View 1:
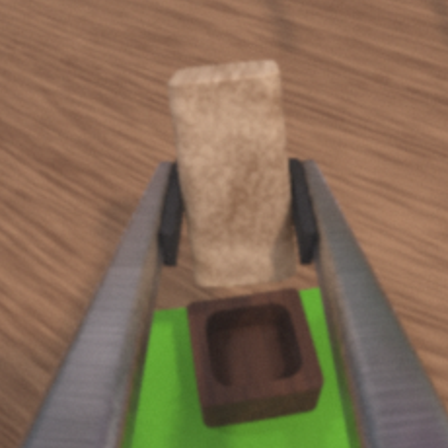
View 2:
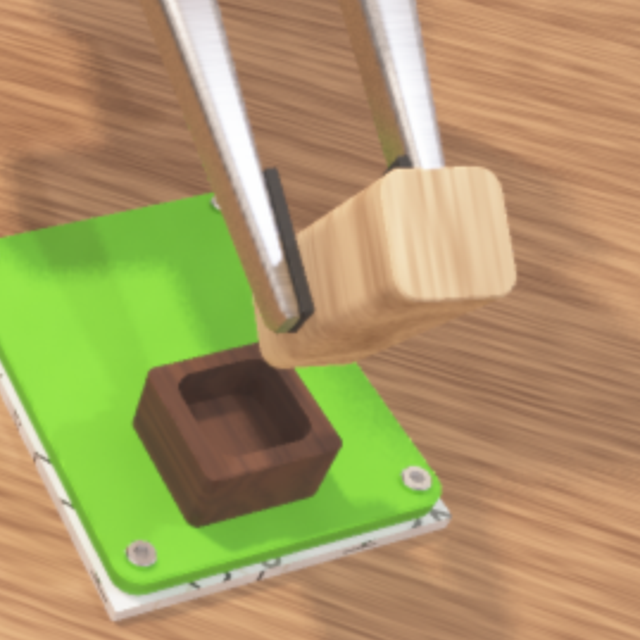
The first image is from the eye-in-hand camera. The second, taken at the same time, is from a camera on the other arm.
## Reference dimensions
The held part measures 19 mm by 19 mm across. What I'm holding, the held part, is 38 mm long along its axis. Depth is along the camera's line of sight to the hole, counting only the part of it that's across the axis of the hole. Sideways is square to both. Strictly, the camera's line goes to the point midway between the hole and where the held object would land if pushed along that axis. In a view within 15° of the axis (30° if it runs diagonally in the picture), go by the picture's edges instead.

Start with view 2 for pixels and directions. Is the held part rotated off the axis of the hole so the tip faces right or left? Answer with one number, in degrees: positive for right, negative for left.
-20

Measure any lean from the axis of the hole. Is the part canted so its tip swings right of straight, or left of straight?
Left

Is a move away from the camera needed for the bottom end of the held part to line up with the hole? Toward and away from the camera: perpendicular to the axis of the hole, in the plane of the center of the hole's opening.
yes

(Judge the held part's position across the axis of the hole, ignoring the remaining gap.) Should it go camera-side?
No.

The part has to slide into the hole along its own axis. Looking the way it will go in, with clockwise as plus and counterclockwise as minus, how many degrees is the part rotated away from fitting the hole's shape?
+9°

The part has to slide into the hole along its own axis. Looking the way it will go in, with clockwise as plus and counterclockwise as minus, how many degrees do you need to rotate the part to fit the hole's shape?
-9°

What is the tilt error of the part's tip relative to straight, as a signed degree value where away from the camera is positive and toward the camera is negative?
+20°

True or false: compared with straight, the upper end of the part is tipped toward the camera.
True
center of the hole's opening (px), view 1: (252, 343)
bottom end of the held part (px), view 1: (245, 261)
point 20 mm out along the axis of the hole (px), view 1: (253, 299)
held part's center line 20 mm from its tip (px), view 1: (234, 165)
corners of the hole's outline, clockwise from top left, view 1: (202, 312), (286, 300), (306, 374), (214, 389)
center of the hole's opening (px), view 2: (244, 406)
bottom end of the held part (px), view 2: (306, 311)
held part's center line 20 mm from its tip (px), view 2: (375, 273)
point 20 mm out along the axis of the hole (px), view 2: (275, 333)
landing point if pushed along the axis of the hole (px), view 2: (257, 418)
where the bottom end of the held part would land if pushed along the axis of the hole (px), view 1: (245, 331)
